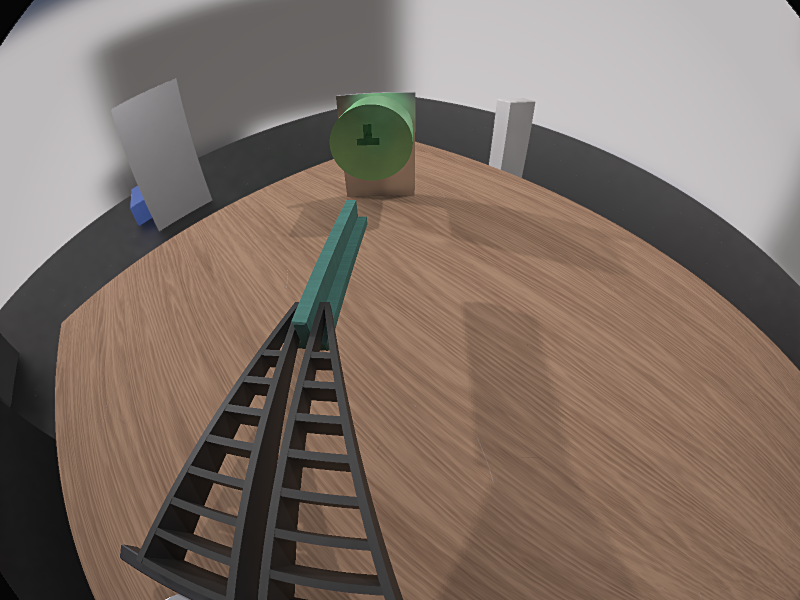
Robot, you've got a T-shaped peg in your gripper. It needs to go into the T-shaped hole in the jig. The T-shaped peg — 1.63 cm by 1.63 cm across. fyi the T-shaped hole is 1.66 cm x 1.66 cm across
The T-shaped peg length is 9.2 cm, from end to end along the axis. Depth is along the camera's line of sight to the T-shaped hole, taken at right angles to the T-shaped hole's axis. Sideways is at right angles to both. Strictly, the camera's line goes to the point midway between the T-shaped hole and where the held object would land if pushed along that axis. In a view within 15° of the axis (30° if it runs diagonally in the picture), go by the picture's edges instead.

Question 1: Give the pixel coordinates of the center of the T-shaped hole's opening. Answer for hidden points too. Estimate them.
[367, 134]

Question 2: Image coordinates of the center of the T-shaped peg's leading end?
[352, 211]

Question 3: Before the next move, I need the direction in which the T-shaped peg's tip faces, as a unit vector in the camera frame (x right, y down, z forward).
[0.06, -0.73, 0.68]

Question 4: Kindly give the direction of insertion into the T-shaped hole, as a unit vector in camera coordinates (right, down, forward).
[0.01, -0.75, 0.66]

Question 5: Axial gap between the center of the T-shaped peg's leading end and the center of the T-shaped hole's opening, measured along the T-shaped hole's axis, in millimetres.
Unclear at this size: about 59 to 83 mm. A closer look would settle it.

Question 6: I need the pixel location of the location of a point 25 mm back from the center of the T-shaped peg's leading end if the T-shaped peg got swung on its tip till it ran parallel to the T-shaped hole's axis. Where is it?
[345, 235]

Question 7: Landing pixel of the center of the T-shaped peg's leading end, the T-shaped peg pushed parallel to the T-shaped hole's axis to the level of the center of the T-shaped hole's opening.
[367, 168]

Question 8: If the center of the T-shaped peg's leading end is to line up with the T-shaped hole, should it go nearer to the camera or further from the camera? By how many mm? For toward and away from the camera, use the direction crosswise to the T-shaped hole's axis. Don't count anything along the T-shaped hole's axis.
26 mm nearer

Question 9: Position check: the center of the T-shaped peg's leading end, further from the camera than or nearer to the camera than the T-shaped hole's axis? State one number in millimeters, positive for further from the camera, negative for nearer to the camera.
26

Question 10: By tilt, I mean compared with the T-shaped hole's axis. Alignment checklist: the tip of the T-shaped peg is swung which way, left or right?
right

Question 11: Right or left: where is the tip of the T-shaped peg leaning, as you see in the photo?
right
